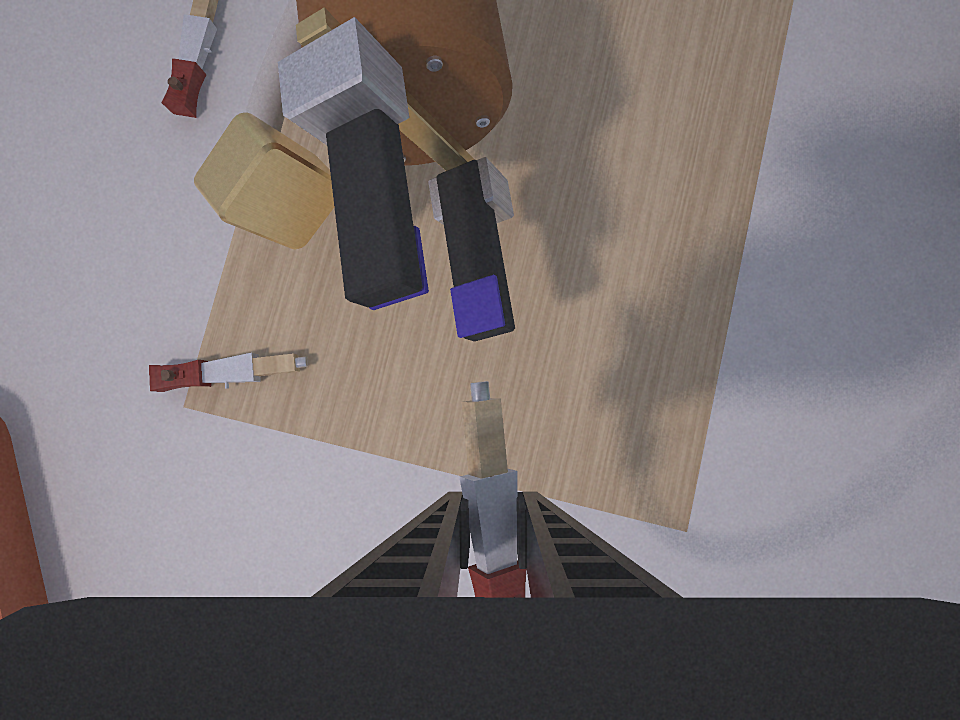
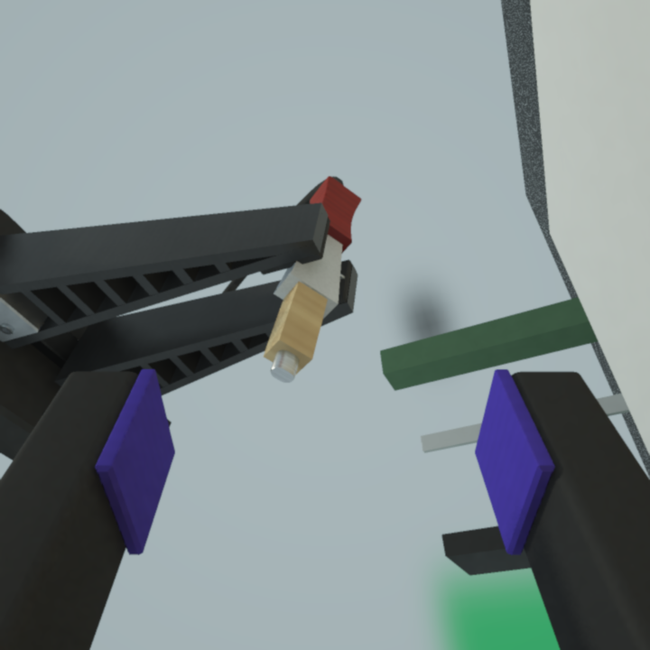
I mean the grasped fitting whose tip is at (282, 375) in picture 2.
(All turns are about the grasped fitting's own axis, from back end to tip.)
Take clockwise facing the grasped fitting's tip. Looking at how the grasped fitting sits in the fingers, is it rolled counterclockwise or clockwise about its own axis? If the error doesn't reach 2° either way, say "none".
counterclockwise
